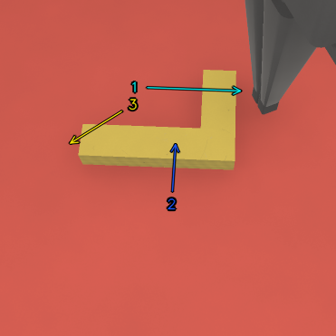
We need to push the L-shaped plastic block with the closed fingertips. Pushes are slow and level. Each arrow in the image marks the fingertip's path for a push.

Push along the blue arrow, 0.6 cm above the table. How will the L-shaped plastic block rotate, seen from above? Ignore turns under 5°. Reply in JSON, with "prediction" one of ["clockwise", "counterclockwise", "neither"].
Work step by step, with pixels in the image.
The push goes from [172, 191] to [175, 144].
In the image, it goes mostly up.
The center of mass is at [177, 133].
The push's line passes through the center of mass.
Pushing up, through the center of mass, slides it with almost no turn.
Answer: {"prediction": "neither"}
